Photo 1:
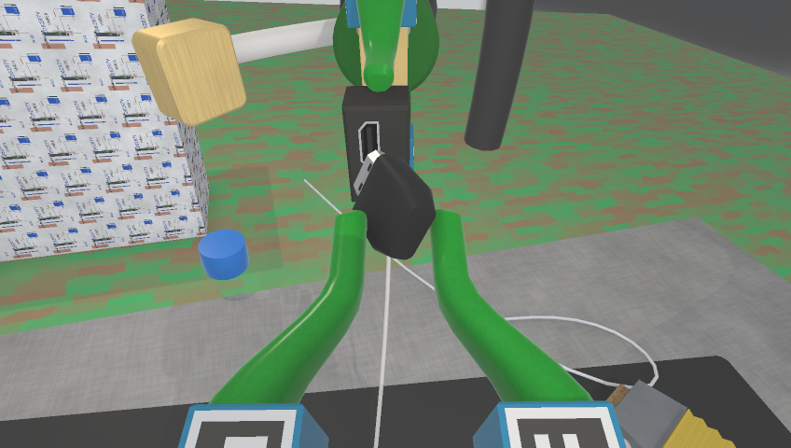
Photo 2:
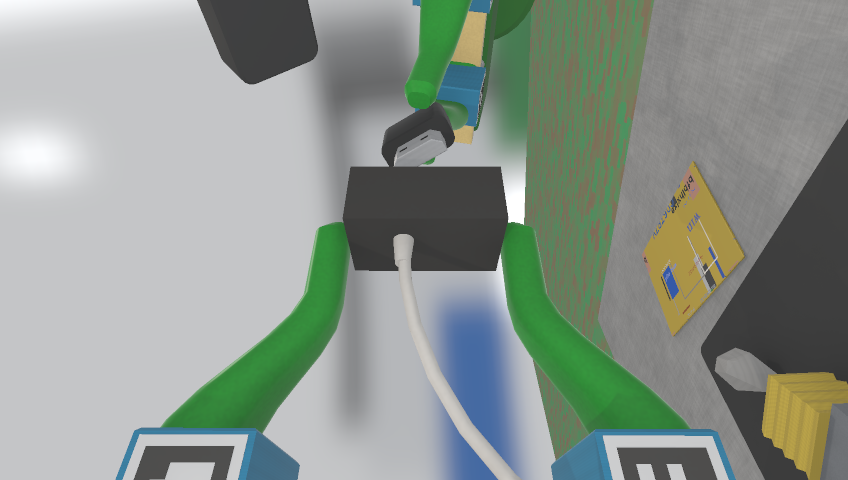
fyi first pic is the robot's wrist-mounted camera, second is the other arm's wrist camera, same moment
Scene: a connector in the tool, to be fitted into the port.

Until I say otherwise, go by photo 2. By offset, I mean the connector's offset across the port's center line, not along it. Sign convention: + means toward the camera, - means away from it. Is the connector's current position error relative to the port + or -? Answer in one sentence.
The error is +.
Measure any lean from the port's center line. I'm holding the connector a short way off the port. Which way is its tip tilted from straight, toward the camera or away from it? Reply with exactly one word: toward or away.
toward
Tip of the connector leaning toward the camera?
Yes
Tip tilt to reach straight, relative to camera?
23° away from the camera.
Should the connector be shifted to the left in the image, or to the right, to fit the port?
It should be shifted to the left.
